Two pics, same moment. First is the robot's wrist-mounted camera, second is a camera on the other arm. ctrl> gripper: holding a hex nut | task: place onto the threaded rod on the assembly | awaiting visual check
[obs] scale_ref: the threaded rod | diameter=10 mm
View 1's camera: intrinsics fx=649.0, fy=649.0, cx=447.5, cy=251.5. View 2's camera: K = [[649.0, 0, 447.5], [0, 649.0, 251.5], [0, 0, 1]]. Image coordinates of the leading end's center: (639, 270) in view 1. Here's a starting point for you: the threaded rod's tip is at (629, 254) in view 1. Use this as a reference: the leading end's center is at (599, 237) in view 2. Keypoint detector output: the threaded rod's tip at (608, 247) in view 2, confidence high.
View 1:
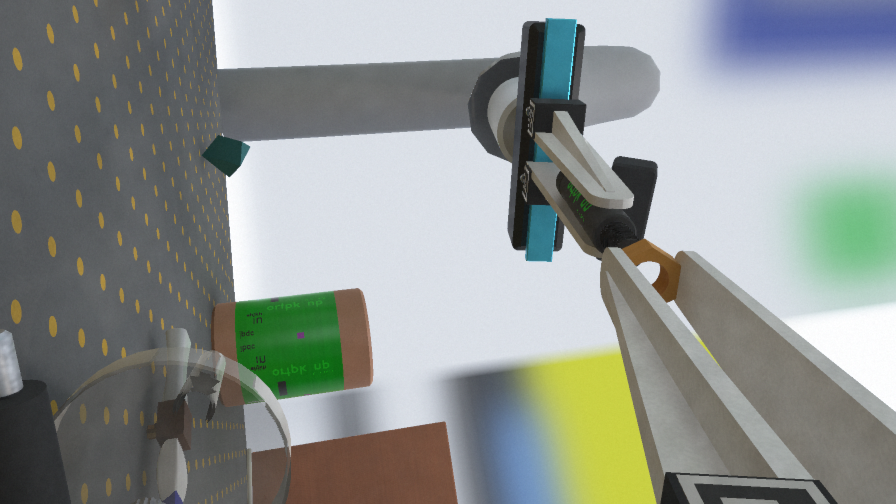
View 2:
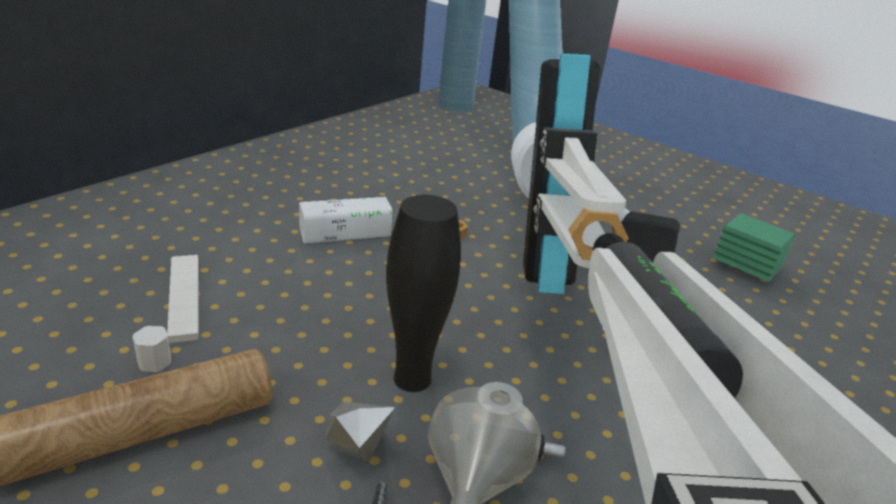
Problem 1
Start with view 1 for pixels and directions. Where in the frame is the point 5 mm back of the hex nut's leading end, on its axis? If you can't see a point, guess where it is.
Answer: (644, 276)
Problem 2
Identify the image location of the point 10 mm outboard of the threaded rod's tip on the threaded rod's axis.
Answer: (639, 267)
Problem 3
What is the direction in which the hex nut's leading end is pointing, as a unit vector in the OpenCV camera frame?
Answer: [0.03, -0.31, 0.95]
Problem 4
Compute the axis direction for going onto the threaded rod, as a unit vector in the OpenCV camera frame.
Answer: [-0.02, -0.36, 0.93]
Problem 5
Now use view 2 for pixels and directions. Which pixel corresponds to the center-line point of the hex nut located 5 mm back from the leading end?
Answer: (597, 233)
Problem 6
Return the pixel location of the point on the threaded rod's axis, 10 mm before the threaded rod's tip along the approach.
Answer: (601, 238)
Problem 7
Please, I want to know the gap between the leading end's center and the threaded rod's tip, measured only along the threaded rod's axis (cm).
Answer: 1.09 cm
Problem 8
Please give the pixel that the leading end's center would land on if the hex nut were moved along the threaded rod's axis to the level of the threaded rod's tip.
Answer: (607, 247)
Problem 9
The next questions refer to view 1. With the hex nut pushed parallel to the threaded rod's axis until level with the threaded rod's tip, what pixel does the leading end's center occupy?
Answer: (628, 255)
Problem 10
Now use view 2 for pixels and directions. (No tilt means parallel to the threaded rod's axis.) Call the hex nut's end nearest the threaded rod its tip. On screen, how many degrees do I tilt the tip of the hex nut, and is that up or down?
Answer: 3°, down
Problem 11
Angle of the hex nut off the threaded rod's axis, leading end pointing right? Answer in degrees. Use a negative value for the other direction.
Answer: -3
